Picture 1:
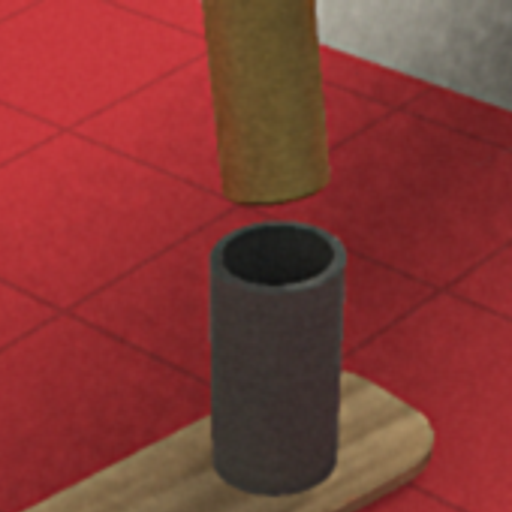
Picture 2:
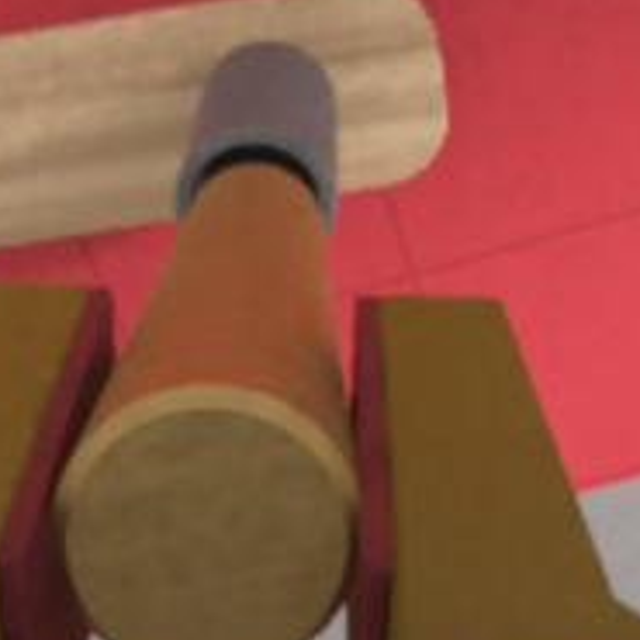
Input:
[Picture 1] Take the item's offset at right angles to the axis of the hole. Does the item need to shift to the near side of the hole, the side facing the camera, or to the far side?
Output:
near
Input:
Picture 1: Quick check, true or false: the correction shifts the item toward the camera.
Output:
True
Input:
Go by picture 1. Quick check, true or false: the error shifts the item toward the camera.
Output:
False
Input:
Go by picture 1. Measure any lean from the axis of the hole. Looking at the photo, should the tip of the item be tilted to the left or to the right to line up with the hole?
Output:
To the left.
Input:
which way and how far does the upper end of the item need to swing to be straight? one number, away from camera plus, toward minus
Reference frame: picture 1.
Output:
-14°
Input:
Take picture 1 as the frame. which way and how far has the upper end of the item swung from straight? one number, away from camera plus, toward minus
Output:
+14°
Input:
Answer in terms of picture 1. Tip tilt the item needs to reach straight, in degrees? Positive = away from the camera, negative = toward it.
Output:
+14°
